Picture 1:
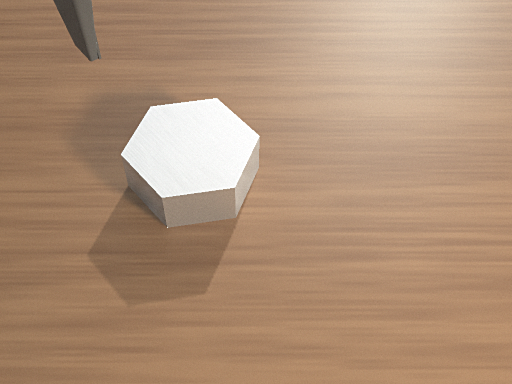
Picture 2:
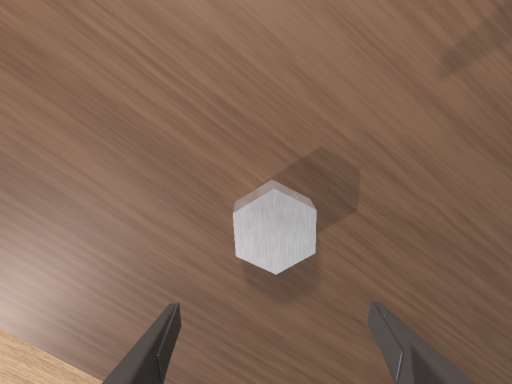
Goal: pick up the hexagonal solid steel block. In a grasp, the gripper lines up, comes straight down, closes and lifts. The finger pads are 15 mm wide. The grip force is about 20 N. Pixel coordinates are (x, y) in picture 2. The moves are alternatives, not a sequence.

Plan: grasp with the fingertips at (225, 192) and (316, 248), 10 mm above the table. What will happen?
It's held firmly, and lifts cleanly.

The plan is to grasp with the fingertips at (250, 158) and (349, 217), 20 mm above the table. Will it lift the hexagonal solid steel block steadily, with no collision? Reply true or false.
false

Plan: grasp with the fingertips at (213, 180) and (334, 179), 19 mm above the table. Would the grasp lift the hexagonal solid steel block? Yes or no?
No

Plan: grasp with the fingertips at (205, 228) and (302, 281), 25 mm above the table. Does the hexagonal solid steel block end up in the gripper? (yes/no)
no

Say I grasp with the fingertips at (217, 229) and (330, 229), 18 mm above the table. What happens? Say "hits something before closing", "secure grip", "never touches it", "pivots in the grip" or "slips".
secure grip

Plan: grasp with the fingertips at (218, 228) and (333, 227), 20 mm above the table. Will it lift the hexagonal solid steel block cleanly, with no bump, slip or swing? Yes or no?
Yes

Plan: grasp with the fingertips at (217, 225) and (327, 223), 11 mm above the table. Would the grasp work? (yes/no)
yes

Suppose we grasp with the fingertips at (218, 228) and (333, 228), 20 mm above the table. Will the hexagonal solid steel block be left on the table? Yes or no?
No

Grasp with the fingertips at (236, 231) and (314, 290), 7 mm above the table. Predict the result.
A finger hits the hexagonal solid steel block on the way in.

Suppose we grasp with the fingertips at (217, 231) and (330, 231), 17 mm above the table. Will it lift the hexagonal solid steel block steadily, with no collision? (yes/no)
yes
